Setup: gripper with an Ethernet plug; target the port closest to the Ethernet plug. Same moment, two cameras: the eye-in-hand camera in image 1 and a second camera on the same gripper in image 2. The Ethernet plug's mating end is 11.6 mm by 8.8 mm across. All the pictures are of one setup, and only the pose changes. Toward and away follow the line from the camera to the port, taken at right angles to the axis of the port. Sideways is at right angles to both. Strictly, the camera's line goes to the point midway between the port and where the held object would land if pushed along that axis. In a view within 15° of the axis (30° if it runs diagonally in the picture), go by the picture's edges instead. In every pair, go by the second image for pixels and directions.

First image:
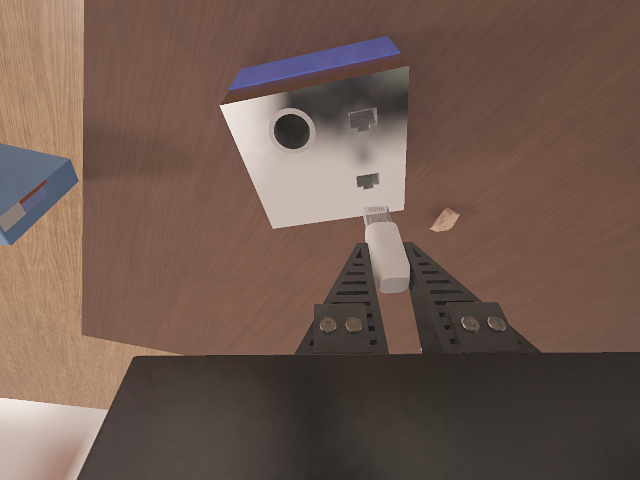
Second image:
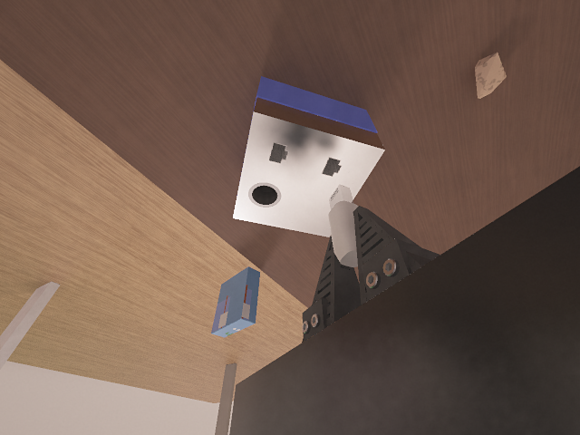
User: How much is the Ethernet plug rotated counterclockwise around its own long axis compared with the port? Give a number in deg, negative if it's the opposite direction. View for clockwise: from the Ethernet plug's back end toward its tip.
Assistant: -7
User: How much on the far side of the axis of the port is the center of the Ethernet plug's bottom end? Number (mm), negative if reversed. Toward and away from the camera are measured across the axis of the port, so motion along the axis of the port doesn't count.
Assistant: 0.6
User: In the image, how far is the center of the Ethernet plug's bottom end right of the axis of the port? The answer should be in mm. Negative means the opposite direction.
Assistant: 1.6
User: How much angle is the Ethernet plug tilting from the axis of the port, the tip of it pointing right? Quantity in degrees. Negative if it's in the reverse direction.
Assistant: -1

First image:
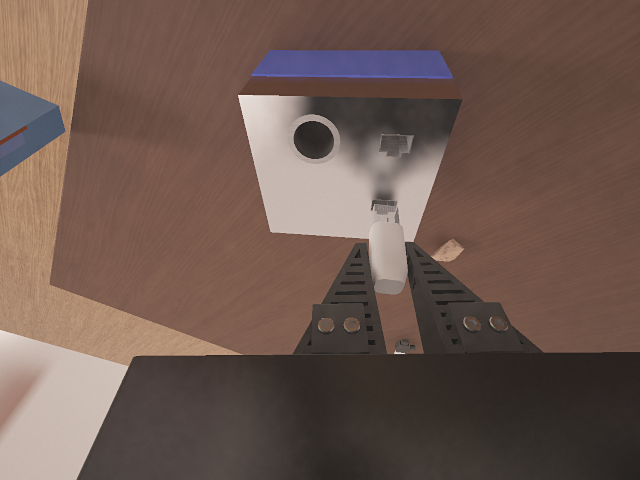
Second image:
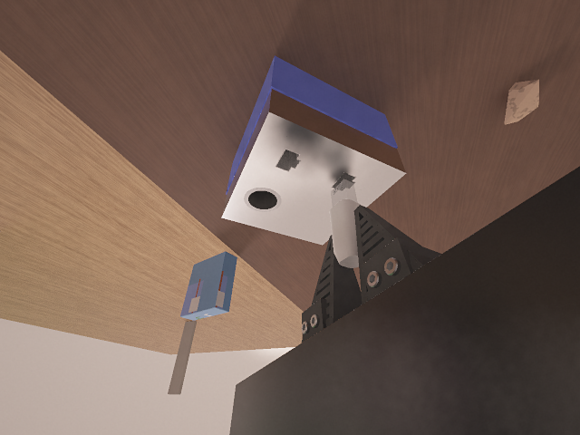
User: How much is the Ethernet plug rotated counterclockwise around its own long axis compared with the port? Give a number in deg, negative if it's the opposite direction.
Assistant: -4
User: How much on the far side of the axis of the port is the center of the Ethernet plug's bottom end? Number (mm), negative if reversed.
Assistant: -1.1
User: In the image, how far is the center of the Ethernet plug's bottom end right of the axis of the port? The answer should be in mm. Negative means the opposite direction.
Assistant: -1.2
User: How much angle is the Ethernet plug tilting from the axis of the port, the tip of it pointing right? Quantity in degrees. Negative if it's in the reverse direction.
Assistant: 0

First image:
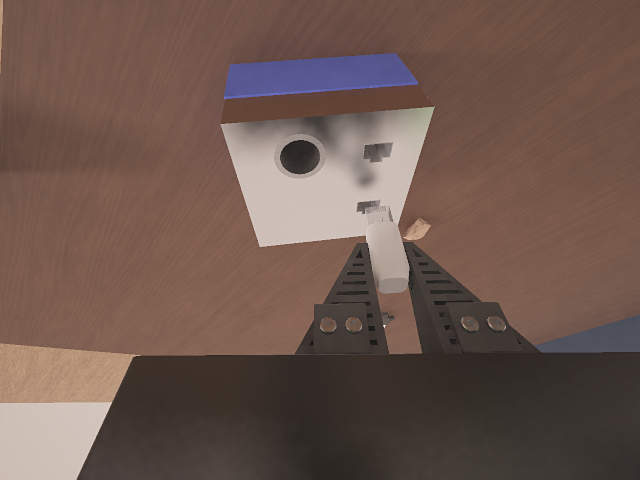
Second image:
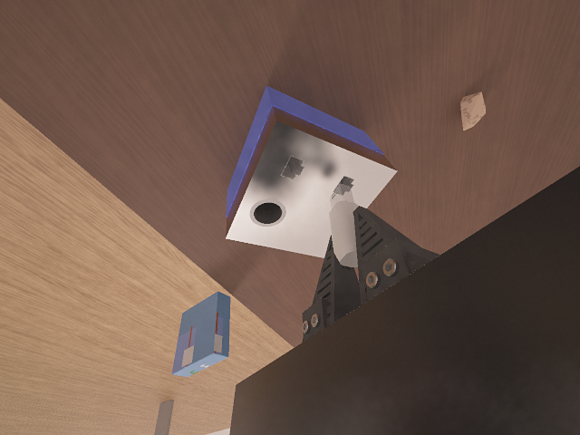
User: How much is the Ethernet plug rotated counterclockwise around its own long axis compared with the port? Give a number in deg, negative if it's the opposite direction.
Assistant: 6
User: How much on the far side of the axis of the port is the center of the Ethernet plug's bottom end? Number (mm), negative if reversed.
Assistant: -6.5
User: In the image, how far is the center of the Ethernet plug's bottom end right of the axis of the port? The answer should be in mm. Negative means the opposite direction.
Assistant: -3.4
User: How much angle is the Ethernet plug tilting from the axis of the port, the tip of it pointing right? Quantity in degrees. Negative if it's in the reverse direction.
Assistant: 9

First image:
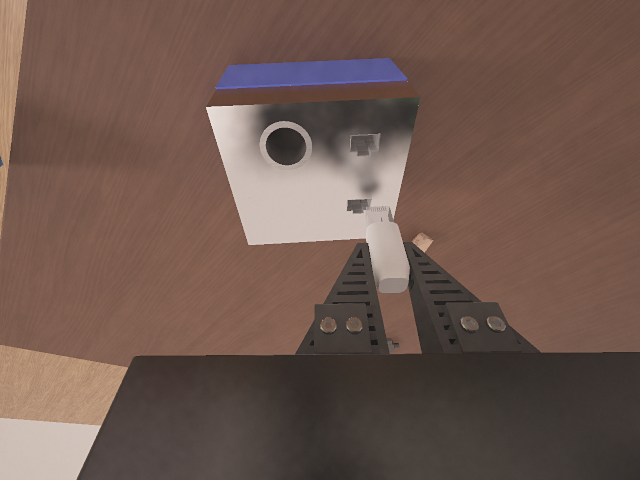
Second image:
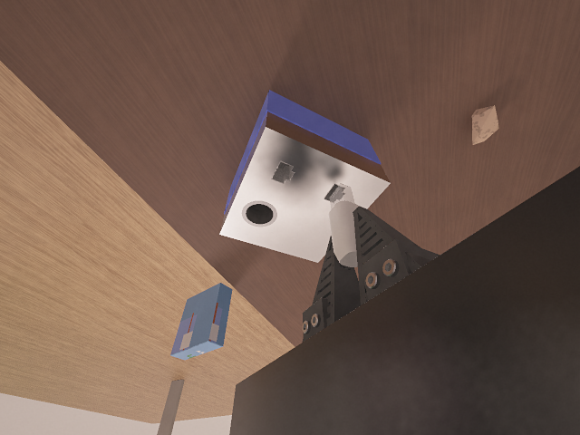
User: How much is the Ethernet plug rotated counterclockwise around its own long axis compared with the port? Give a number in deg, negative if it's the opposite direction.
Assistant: 1
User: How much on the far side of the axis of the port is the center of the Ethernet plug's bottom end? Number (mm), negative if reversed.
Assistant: -7.5
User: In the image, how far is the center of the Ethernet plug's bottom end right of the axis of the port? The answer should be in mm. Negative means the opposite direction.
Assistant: 3.2
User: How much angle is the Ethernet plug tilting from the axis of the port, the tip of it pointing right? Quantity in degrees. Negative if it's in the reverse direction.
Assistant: 2

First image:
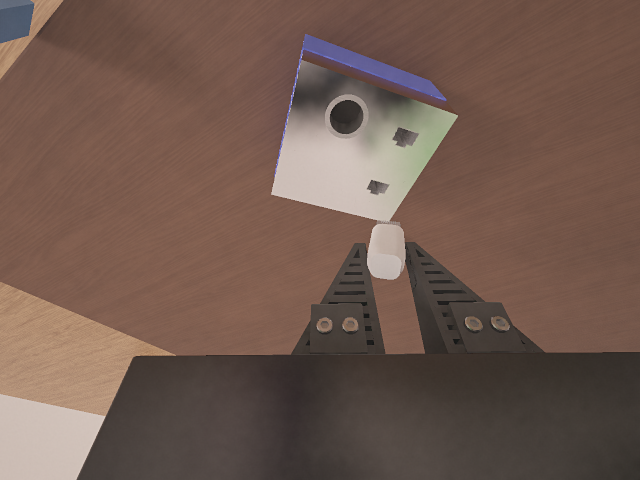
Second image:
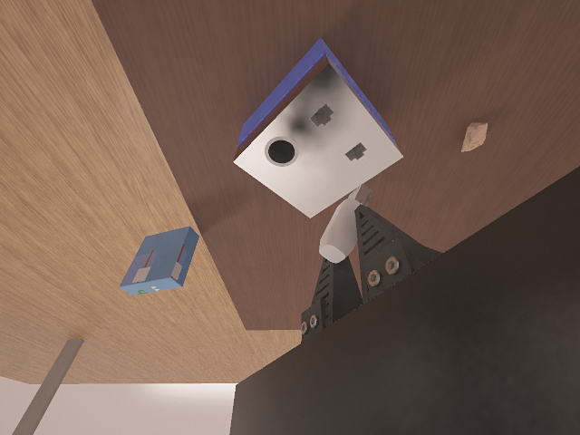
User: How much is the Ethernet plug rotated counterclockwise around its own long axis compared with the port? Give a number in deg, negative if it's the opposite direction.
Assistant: 19
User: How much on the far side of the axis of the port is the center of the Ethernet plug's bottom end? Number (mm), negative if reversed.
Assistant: -2.6
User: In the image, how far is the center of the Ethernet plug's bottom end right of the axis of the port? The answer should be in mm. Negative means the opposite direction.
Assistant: -4.0
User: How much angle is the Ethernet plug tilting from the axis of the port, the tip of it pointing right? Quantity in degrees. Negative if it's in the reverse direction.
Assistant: 25

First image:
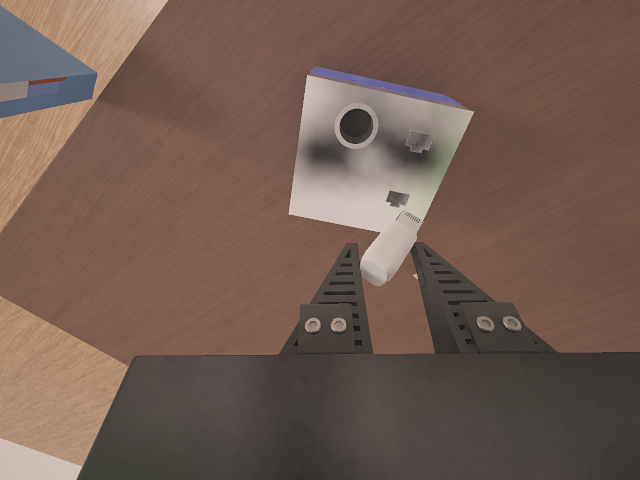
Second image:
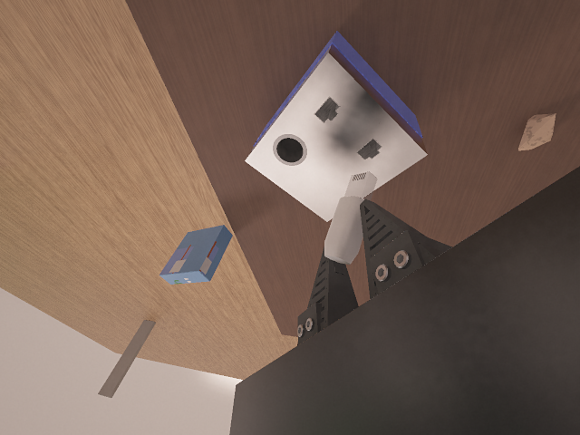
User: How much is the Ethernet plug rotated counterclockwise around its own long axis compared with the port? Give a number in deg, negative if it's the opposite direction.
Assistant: -7
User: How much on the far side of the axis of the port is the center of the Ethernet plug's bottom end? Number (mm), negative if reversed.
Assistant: -3.4
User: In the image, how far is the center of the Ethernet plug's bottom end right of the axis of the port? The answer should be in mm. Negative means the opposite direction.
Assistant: -2.6
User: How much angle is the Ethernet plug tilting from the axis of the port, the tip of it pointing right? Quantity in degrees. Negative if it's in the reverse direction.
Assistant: 16
